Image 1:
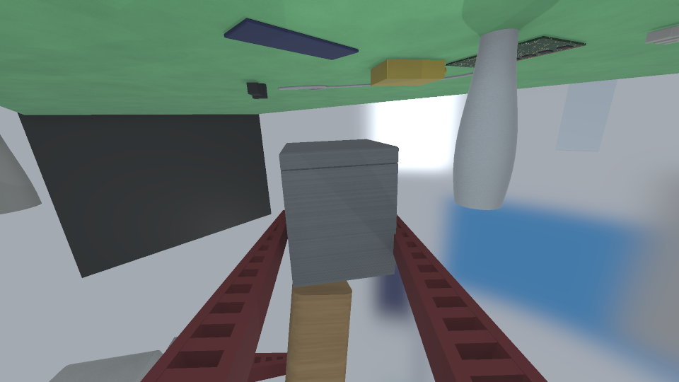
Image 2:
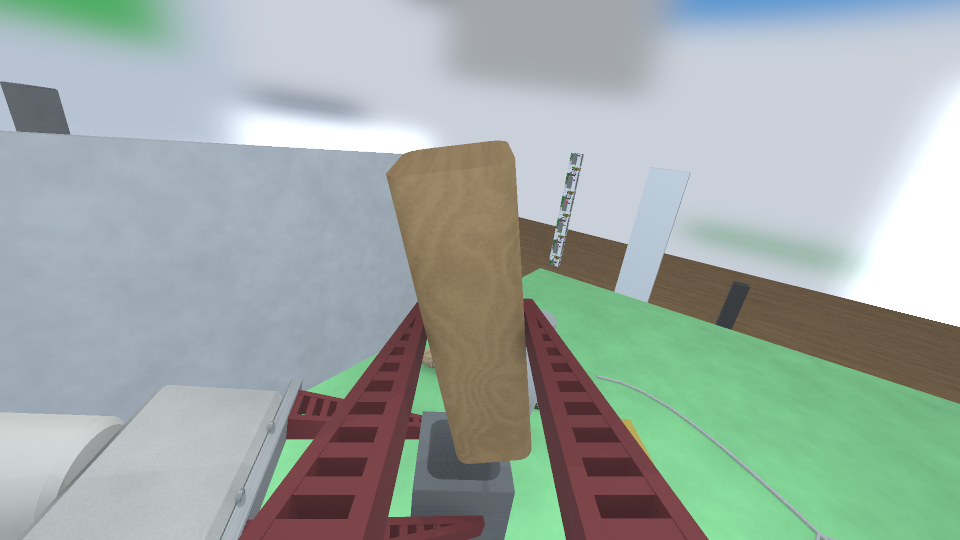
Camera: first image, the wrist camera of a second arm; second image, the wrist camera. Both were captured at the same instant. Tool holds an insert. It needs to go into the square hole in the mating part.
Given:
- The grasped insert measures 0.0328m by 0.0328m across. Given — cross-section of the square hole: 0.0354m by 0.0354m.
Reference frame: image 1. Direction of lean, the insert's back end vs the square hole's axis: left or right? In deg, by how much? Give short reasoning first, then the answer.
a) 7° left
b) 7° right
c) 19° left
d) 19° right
Tip at (320, 282)
50 mm back along its center line: (314, 364)
If it were straight, that would be at (325, 347)
The difference has a component of 10.4 px left
At about 1.59 px/mm, that's 10.4 / 1.59 = 6.5 mm
Its back end leans asin(6.5 / 50) = 7° that way, so its tip points right
So: a

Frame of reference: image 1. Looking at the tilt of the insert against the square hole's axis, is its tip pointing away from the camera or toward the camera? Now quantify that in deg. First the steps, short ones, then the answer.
Tip at (320, 282)
50 mm back along its center line: (314, 364)
If it were straight, that would be at (325, 347)
The difference has a component of 18.5 px toward the camera
At about 1.48 px/mm, that's 18.5 / 1.48 = 12.5 mm
Its back end leans asin(12.5 / 50) = 14° that way, so its tip points away from the camera
So: Away, 14°

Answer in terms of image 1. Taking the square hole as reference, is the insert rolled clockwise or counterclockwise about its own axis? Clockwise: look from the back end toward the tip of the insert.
Clockwise

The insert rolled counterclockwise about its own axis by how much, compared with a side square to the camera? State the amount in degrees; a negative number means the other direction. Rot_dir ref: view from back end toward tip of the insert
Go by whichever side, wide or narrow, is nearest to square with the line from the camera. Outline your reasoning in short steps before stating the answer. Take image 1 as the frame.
Across its tip, its midline runs from (293, 282) to (347, 282)
Square to the camera, that would run from (293, 280) to (348, 283)
So it's rolled about 9° clockwise
So: -9

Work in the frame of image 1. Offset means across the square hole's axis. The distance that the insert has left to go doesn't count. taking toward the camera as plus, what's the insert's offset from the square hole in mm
-9.8 mm

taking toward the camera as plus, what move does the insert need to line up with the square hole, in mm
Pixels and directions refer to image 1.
+9.8 mm
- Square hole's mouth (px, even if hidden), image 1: (337, 253)
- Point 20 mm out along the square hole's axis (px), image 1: (339, 285)
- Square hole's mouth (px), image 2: (463, 447)
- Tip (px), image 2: (492, 426)
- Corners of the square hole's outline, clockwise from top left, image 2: (431, 418), (494, 421), (502, 481), (425, 478)
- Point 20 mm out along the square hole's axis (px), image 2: (467, 416)
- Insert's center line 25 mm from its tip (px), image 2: (487, 389)
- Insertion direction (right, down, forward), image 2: [-0.12, 0.93, 0.35]
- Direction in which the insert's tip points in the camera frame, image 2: [0.11, 0.86, 0.50]
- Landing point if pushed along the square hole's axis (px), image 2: (485, 464)
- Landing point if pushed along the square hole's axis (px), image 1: (318, 246)

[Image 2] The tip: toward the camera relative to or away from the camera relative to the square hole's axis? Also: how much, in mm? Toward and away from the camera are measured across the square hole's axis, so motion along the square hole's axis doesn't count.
Toward, 7.4 mm

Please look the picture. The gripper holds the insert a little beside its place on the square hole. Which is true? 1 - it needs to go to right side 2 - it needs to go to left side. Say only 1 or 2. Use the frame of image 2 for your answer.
2

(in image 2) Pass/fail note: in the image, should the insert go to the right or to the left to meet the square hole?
To the left
